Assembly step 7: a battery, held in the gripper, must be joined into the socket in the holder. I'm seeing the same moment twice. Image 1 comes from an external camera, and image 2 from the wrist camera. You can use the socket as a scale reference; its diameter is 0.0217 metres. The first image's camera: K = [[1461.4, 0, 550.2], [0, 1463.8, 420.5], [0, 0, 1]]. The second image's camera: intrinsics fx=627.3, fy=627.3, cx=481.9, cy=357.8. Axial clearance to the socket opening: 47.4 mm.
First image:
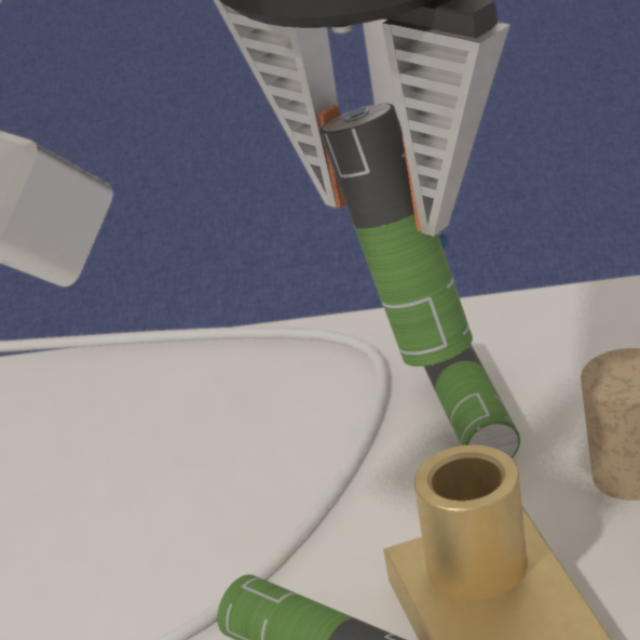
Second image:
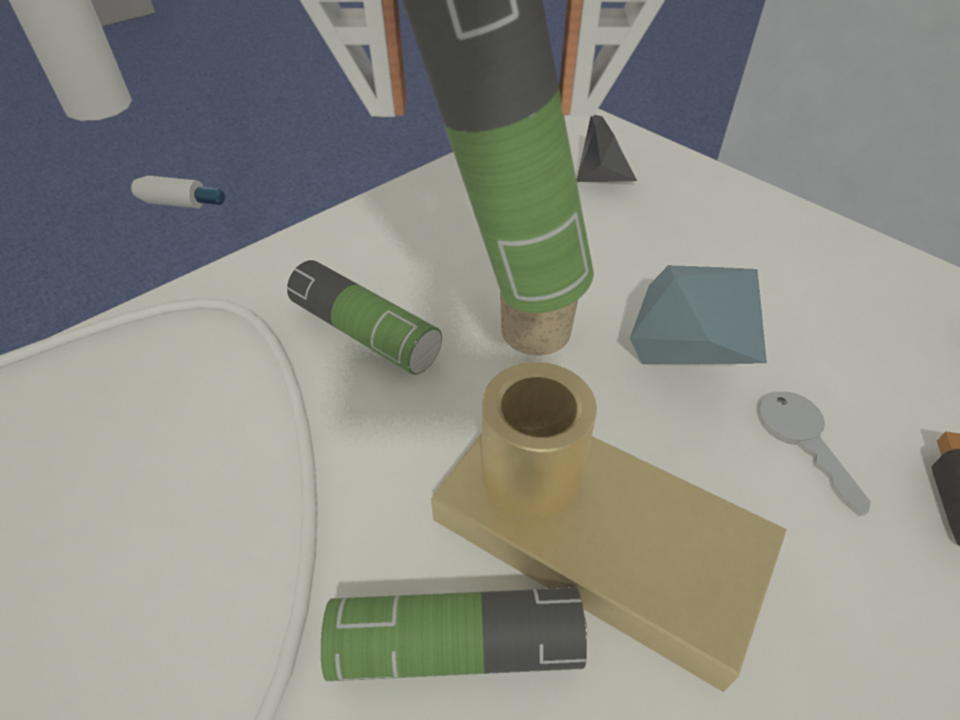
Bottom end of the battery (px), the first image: (438, 349)
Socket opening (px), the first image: (466, 476)
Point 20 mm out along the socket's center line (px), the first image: (459, 423)
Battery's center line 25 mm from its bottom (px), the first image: (410, 270)
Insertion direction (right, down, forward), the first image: [0.06, 0.81, 0.58]
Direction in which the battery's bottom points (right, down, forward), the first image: [0.28, 0.86, 0.43]
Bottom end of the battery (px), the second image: (546, 281)
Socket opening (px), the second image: (539, 403)
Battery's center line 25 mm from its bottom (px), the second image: (521, 185)
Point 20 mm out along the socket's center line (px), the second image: (544, 354)
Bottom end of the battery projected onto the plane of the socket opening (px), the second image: (533, 412)
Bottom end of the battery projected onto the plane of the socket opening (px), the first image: (455, 480)
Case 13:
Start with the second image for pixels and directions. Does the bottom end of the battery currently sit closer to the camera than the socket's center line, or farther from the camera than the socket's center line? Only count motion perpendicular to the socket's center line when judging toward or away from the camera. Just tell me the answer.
Closer
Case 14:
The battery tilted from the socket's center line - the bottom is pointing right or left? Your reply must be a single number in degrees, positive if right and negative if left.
15
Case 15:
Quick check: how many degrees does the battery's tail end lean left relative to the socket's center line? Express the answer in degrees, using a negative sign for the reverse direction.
15
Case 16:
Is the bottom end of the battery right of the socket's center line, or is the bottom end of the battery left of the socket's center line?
Left
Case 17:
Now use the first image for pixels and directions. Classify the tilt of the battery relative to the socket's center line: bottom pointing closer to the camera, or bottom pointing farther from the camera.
Closer
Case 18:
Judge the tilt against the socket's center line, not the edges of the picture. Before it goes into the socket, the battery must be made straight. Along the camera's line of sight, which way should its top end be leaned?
Toward the camera
